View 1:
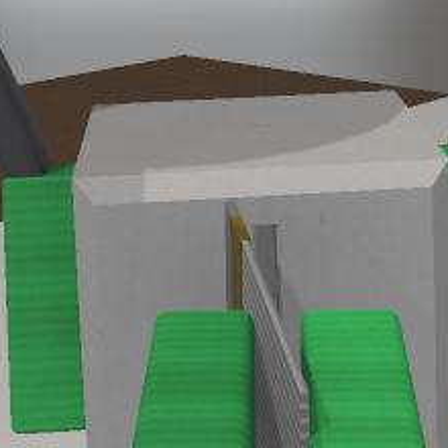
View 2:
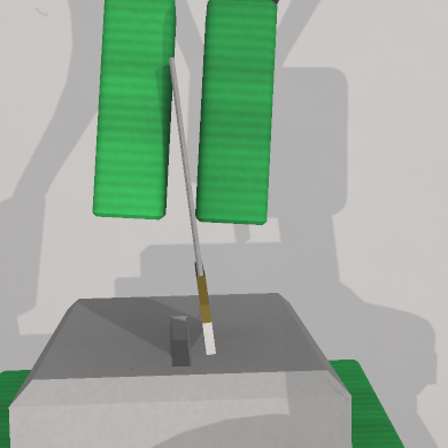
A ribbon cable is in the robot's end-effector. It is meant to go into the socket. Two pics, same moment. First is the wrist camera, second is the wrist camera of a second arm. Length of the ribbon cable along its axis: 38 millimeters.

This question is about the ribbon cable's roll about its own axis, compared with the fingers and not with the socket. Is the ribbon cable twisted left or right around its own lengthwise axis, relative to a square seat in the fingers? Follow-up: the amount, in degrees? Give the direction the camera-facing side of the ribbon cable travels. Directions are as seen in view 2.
0°
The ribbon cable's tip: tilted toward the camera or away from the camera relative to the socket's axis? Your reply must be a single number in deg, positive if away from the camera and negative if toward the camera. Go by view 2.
-6
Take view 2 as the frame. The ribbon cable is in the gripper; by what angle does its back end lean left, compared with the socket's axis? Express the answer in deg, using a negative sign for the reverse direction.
6
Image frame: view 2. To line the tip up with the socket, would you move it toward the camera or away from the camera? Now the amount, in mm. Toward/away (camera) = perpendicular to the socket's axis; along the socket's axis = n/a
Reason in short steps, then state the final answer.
View 2: tip at (208, 337), socket at (179, 338)
View 1: tip at (231, 301), socket at (269, 334)
Let g be the gap along the axis, d the offset away from view 2's camera, and s the offset to the right in view 2
s ≈ 4.2 mm
In view 2 it looks 0.0 mm out along the axis: 0.96 g + 0.28 d - 0.01 s = 0.0
In view 1 it looks -4.3 mm out along the axis: 0.4 g + 0.91 d - 0.15 s = -4.3
Solving: g = 1.4 mm, d = -4.6 mm
Final answer: away, 4.6 mm
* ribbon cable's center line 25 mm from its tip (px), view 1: (274, 429)
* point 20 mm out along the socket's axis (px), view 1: (284, 418)
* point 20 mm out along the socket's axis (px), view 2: (176, 205)
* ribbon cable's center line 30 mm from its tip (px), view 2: (180, 130)
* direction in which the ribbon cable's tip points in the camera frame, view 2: [0.13, 0.99, -0.04]
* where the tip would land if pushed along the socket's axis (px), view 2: (208, 347)
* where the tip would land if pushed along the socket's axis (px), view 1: (231, 296)
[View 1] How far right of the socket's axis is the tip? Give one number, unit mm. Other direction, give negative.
-3.6
